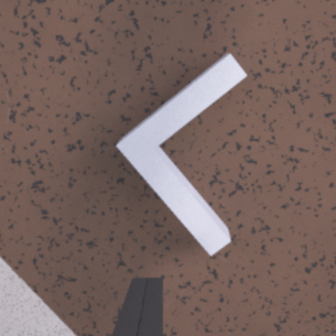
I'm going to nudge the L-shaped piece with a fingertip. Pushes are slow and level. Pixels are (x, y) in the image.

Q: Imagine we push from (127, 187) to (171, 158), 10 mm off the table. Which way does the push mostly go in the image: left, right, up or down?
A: right

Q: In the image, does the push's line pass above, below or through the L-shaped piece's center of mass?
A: Through it

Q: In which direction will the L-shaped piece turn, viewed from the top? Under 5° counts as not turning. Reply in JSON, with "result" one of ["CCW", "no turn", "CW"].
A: {"result": "no turn"}
